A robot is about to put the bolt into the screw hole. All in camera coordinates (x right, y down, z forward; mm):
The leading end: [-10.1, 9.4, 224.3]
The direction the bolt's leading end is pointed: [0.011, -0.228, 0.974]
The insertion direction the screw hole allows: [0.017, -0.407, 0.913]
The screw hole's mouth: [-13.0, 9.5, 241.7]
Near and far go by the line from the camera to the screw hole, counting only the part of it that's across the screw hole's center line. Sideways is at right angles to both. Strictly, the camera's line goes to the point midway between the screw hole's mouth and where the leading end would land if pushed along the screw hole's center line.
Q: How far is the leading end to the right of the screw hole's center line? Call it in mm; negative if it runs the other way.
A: +2
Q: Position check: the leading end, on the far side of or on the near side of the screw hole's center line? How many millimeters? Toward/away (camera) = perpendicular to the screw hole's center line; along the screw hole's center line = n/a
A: 8 mm to the near side
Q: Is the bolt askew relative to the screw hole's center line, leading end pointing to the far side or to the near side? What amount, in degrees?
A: 11 degrees to the far side
